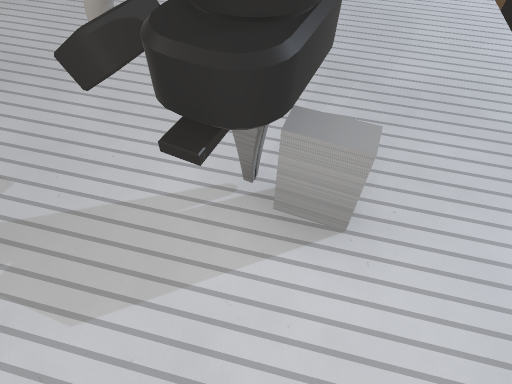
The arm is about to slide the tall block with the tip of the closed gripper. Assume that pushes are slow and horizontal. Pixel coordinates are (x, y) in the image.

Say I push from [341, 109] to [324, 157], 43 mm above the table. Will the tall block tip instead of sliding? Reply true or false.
true
